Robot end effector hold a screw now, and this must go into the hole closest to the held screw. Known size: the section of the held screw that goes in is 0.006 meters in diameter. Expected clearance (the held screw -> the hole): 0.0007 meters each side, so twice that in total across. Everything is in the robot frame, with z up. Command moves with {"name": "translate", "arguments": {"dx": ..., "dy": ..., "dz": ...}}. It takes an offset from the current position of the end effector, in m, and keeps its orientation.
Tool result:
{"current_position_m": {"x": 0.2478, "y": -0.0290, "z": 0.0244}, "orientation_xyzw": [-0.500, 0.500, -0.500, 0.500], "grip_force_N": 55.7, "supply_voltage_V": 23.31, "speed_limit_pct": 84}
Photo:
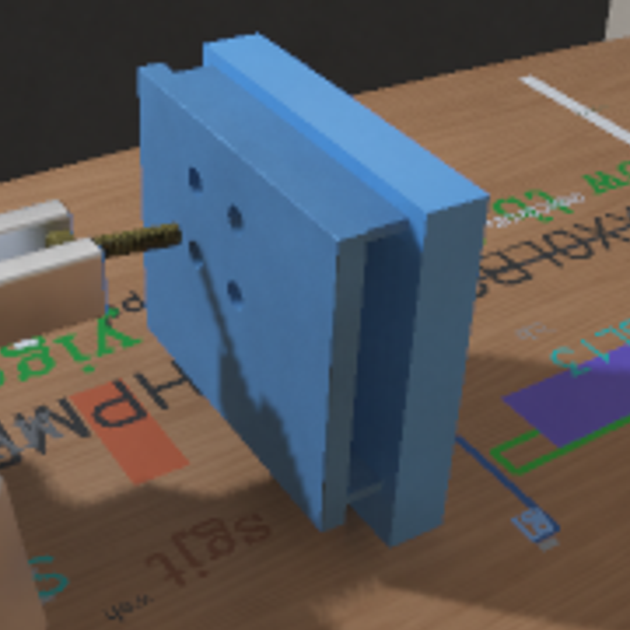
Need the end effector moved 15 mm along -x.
{"name": "translate", "arguments": {"dx": -0.0150, "dy": 0.0000, "dz": 0.0000}}
